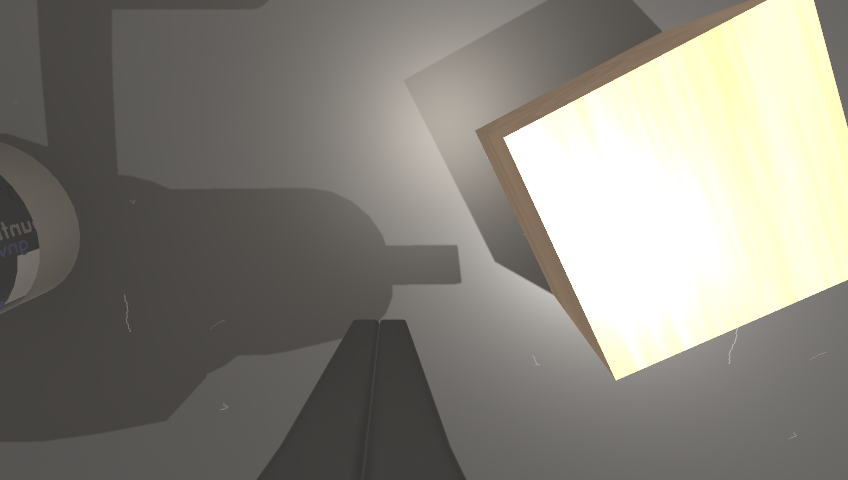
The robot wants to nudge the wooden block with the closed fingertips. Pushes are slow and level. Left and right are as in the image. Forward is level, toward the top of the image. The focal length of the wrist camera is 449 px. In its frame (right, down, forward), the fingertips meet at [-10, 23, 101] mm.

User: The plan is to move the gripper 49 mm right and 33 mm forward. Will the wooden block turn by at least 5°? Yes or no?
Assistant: Yes

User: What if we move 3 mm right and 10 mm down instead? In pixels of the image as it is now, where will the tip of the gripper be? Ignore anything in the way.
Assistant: [399, 322]

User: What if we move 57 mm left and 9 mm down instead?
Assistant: [150, 325]

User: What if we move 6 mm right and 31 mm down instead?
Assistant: [412, 291]

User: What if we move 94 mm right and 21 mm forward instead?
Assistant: [821, 253]

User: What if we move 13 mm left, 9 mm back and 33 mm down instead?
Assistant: [349, 314]
